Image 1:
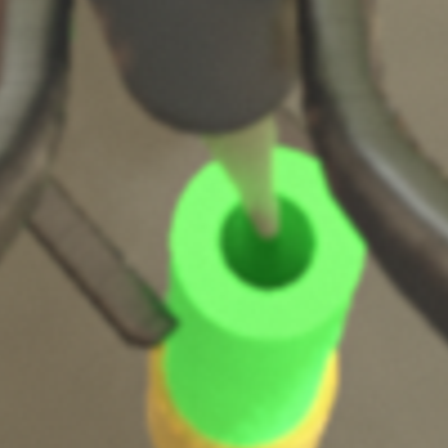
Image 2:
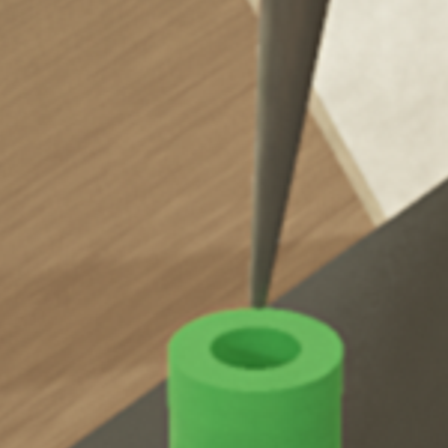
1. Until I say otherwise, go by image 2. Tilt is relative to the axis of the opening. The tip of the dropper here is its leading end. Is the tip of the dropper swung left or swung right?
It's swung left.

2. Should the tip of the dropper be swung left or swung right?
It should be swung right.

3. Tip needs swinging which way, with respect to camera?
Toward the camera.
